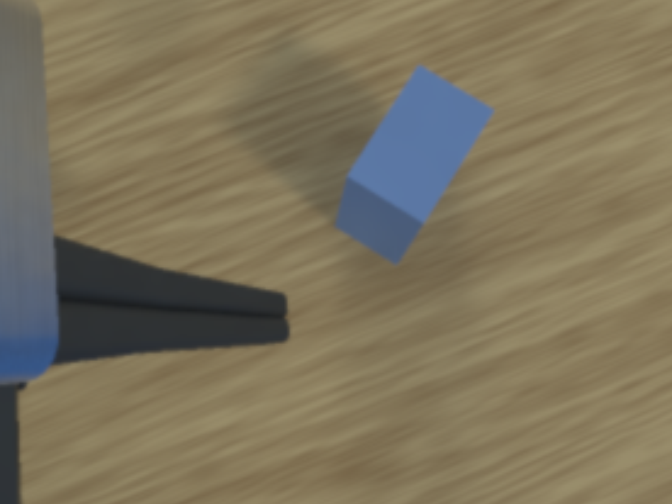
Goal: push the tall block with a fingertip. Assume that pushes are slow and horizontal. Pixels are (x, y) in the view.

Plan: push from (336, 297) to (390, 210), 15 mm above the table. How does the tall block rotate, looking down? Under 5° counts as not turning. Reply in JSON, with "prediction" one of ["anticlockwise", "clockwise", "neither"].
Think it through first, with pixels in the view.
In the view, it goes mostly up.
The center of mass is at (406, 174). Projected to the push's height, it's at (398, 191).
The push's line passes through the center of mass.
Pushing up, through the center of mass, slides it with almost no turn.
Answer: {"prediction": "neither"}
